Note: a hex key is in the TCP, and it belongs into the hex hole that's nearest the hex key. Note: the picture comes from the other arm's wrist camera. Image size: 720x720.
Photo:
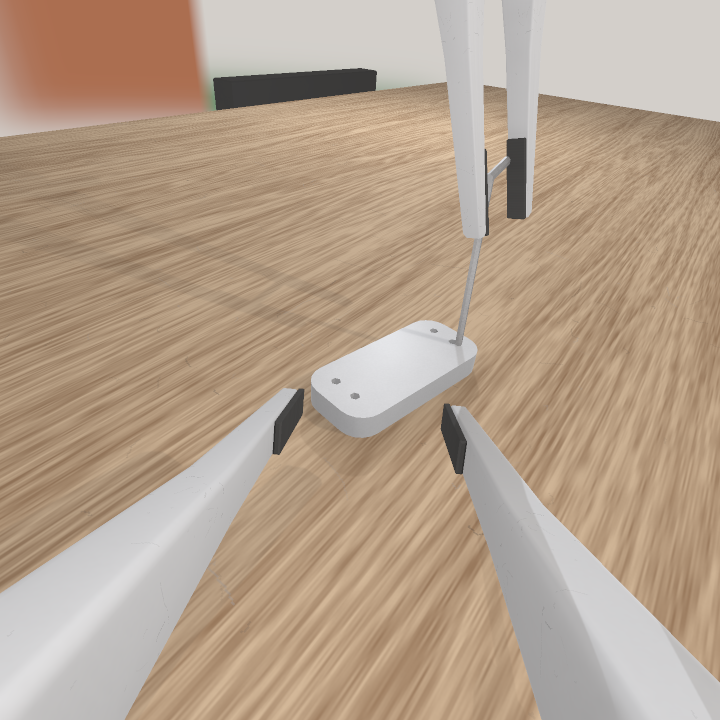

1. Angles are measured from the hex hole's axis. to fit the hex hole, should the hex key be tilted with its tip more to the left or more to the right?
left
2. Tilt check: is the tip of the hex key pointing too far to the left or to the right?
right
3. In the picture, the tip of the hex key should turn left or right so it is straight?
left
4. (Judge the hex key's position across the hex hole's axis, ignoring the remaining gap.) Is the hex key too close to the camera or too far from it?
Too close
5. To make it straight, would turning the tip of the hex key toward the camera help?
Yes
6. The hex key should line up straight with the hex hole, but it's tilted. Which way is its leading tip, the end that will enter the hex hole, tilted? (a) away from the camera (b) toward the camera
a
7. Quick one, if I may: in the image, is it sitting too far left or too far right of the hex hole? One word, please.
right
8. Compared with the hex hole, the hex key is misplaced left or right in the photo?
Right
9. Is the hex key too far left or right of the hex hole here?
right
